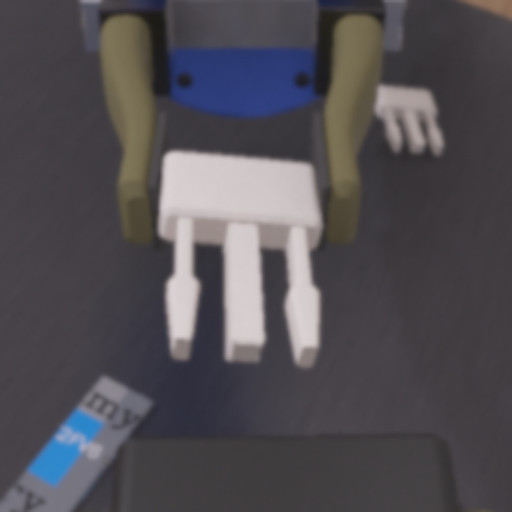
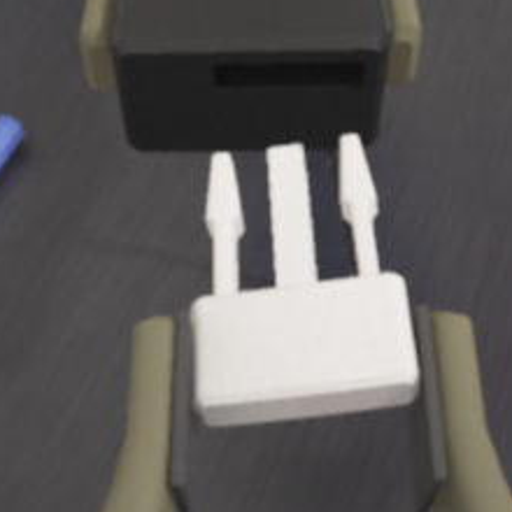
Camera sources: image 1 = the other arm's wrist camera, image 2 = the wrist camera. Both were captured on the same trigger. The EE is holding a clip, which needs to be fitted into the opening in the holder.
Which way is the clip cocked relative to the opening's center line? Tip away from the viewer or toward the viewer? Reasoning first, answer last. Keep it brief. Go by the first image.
Tip at [245, 352]
30 mm back along its center line: [240, 226]
If it were straight, that would be at [244, 231]
The difference has a component of 5.3 px toward the viewer
At about 3.9 px/mm, that's 5.3 / 3.9 = 1.4 mm
Its rear end leans asin(1.4 / 30) = 3° that way, so its tip points away from the viewer
=> Away
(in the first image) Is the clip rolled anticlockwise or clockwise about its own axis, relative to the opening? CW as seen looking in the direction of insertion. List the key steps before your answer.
Across its tip, its midline runs from [173, 348] to [315, 357]
Matched to the opening, that would run from [173, 354] to [316, 350]
So it's rolled about 9° anticlockwise
=> Anticlockwise
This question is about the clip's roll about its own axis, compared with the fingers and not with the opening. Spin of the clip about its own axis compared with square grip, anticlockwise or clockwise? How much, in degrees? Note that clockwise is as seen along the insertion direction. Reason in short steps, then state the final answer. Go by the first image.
Across its tip, its midline runs from [173, 348] to [315, 357]
Square in the fingers, that would run from [173, 354] to [316, 350]
So it's rolled about 9° anticlockwise
=> Anticlockwise, 9°
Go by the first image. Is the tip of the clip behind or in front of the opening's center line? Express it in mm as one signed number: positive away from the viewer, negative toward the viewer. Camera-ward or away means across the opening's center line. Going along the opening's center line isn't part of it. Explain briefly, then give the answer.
The first image: tip at [245, 352], opening at [237, 459]
The second image: tip at [286, 156], opening at [289, 76]
Let g be the gap along the axis, d the offset away from the first image's camera, and s the offset to the right in the first image
s ≈ 1.2 mm
In the first image it looks 17.7 mm out along the axis: 0.84 g - 0.54 d = 17.7
In the second image it looks 13.2 mm out along the axis: 0.71 g + 0.7 d - 0.03 s = 13.2
Solving: g = 20.1 mm, d = -1.5 mm
=> -1.5
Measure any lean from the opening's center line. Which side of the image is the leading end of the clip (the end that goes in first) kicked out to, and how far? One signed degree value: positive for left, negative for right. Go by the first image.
-2°
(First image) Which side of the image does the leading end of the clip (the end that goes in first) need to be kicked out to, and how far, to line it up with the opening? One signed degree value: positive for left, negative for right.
2°
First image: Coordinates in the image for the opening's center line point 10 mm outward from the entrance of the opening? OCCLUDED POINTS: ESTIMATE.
[237, 406]
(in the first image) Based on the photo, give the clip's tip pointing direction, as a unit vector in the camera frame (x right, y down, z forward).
[0.03, 0.78, -0.63]
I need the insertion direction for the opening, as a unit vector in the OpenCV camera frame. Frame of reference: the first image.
[0.00, 0.75, -0.66]
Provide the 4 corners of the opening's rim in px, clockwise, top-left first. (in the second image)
[212, 64], [366, 61], [363, 87], [214, 90]
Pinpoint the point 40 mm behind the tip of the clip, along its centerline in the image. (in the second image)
[304, 368]
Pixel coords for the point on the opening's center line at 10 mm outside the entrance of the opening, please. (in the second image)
[291, 117]
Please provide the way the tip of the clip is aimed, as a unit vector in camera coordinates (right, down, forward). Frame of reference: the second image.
[-0.04, -0.69, 0.72]
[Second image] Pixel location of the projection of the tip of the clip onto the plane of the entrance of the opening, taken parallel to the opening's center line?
[282, 70]
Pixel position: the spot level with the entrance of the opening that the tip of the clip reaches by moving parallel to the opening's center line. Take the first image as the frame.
[245, 454]
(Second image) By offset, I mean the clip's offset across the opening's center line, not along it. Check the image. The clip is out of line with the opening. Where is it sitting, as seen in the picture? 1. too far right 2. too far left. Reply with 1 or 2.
2
